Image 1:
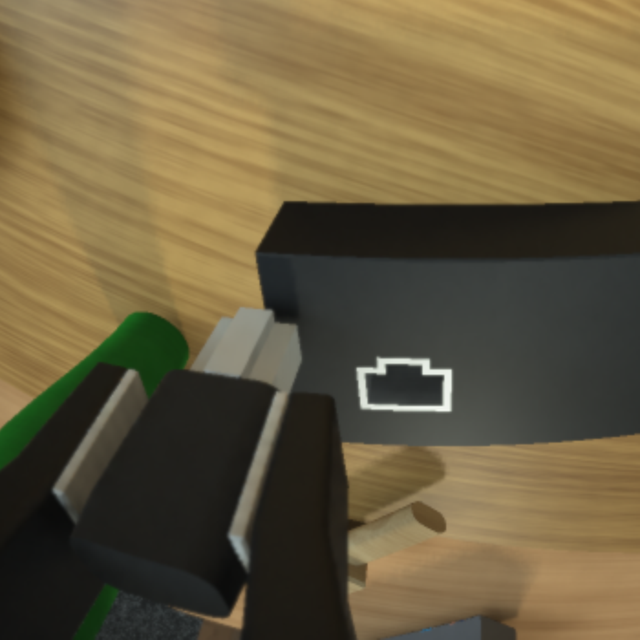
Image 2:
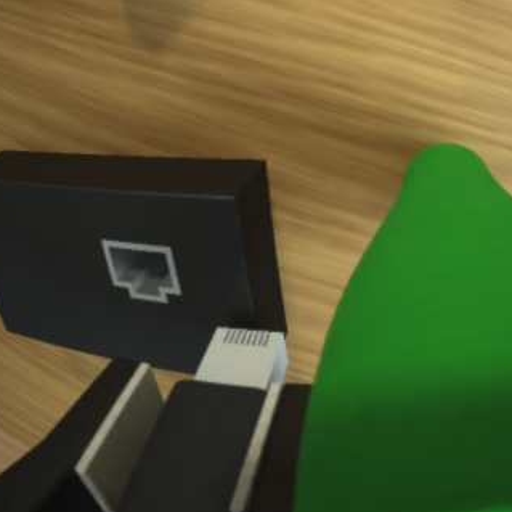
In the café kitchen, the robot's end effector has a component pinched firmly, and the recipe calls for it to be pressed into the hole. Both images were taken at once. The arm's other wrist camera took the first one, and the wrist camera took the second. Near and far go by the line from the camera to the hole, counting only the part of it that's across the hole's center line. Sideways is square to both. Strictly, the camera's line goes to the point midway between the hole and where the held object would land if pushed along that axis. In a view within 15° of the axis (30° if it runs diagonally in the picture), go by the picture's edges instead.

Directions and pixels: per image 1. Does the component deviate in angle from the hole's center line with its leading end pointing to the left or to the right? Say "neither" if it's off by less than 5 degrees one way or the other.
neither
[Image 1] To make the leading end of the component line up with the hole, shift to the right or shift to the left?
Right
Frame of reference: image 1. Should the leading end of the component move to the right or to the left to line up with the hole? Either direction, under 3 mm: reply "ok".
Right
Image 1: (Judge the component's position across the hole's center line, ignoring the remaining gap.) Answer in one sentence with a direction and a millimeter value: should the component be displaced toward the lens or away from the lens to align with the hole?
It should be displaced 6.2 mm away from the lens.
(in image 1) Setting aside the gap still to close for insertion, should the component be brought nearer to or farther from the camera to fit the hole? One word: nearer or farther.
farther
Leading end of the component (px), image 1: (262, 337)
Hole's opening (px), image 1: (404, 390)
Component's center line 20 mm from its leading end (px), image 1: (216, 431)
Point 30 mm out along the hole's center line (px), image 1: (391, 550)
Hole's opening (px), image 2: (140, 267)
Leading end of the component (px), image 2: (253, 343)
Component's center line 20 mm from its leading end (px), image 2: (221, 431)
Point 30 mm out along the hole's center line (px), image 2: (47, 375)
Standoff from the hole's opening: 2.8 mm
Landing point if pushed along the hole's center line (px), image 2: (257, 334)
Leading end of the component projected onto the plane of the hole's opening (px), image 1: (266, 326)
